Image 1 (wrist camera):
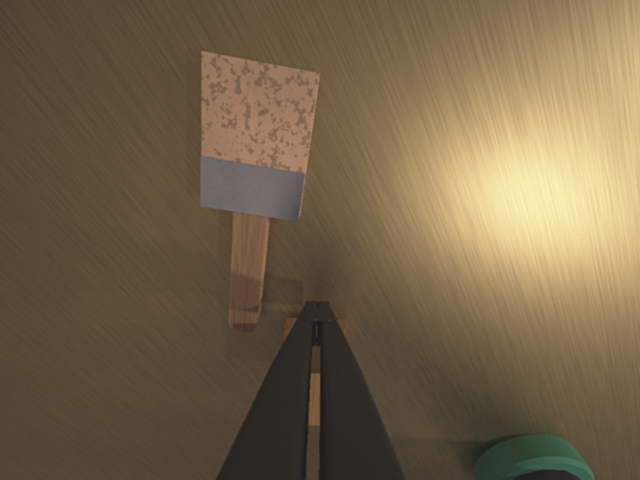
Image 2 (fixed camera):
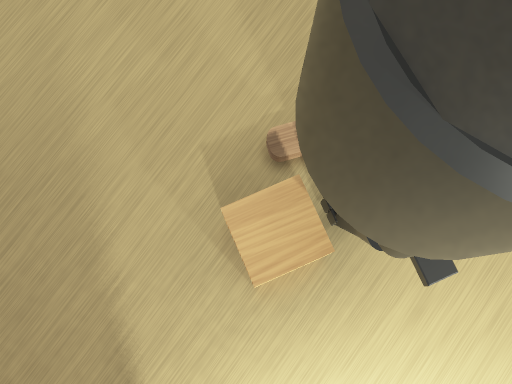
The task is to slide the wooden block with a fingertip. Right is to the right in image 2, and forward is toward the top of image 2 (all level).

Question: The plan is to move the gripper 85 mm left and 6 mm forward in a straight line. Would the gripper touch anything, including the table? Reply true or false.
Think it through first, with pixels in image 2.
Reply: Path of the gripper's tip: [341, 207] to [182, 195]
Height above the table: 18 mm to 18 mm
After 10 mm, a finger hits the wooden block at [305, 210].
Answer: true
